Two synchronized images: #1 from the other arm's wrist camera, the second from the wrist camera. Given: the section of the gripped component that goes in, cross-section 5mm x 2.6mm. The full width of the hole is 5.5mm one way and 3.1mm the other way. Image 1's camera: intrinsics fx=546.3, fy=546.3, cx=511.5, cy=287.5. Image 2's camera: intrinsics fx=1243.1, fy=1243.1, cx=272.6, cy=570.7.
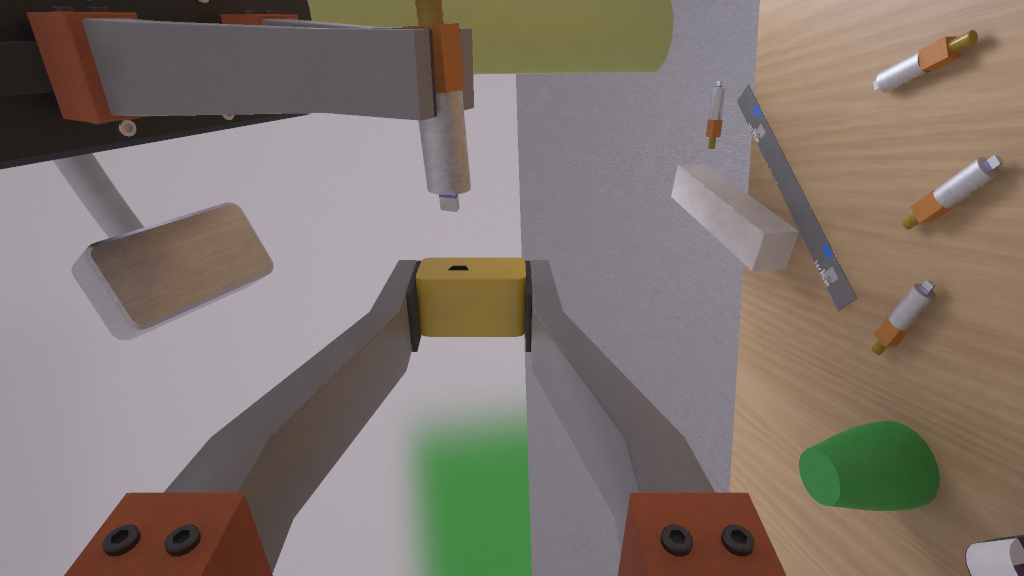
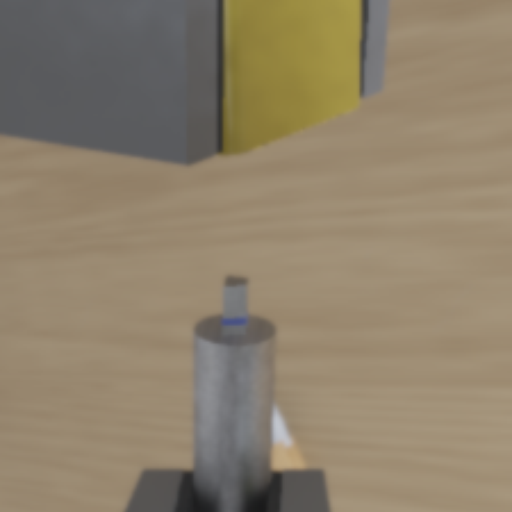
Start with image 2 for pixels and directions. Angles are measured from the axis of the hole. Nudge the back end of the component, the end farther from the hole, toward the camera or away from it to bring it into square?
Away from it
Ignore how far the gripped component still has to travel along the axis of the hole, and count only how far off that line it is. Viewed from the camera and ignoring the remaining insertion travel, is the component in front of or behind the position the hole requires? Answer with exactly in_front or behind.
in_front
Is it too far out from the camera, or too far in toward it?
Too far in toward the camera, 1.7 mm.
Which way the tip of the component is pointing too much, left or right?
It points too much to the right.
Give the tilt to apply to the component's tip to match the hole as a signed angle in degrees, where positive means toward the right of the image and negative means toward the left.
-3.0°
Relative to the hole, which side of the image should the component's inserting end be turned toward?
Left
